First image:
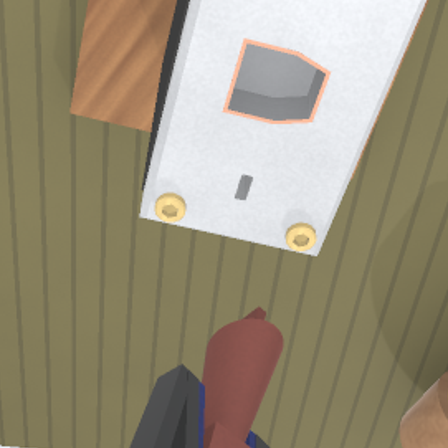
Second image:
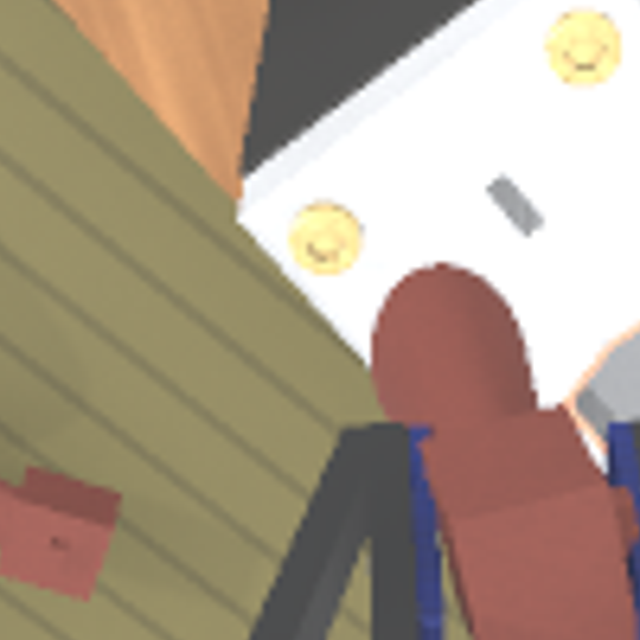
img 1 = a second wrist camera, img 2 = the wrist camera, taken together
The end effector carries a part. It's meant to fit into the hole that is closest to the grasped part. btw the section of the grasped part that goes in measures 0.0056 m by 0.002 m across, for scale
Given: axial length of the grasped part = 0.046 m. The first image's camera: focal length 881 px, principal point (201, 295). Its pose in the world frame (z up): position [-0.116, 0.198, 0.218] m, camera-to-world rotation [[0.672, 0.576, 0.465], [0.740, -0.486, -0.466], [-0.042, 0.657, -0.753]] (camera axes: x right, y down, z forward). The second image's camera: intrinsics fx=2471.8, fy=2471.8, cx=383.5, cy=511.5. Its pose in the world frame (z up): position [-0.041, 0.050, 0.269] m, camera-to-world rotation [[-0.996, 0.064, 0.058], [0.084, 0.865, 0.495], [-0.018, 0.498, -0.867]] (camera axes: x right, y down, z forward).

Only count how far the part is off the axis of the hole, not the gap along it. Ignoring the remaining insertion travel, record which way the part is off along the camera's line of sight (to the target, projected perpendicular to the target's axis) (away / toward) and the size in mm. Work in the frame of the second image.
Toward, 3.2 mm
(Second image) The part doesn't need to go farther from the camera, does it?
Yes, it does.
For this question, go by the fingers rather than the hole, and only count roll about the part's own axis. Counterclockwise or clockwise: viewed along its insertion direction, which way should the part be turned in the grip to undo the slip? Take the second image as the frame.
It should be turned clockwise in the grip.
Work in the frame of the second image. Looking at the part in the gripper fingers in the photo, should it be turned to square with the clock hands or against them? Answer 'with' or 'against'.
with
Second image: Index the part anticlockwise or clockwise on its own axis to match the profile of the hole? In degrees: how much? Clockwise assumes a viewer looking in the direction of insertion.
26.3° anticlockwise
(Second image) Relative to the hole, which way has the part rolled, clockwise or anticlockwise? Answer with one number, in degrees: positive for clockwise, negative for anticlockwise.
26.3
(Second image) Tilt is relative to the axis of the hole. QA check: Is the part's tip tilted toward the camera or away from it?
The tip is tilted 5.6° away from the camera.
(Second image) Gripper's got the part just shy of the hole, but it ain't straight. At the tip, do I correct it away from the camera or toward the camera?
Toward
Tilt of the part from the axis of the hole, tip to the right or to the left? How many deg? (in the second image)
8.7° left
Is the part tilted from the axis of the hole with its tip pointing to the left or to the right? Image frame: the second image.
Left
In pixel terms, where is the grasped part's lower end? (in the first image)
(252, 317)
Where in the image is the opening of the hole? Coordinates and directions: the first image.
(243, 188)
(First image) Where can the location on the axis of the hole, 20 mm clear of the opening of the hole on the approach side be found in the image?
(243, 250)
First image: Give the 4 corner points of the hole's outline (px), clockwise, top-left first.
(242, 174), (253, 177), (245, 201), (234, 198)
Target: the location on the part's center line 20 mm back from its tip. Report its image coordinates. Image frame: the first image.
(231, 393)
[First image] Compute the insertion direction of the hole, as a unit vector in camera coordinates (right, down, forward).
[0.04, -0.66, 0.75]
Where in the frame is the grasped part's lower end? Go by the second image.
(432, 325)
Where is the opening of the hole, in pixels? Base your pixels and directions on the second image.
(515, 206)
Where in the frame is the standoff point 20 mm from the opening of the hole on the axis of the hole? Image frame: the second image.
(522, 306)
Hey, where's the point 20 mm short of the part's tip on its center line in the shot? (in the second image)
(475, 424)
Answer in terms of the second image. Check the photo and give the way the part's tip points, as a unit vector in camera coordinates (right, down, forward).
[-0.13, -0.40, 0.91]
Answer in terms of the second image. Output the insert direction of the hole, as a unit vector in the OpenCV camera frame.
[0.02, -0.50, 0.87]
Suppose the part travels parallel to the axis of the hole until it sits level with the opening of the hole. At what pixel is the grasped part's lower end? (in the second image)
(432, 174)
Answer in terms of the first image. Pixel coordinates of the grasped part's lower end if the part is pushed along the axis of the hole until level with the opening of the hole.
(252, 218)
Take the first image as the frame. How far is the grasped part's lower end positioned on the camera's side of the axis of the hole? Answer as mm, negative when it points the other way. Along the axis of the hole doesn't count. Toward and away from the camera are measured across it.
-7.5
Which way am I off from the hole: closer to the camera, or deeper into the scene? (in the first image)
Deeper into the scene.
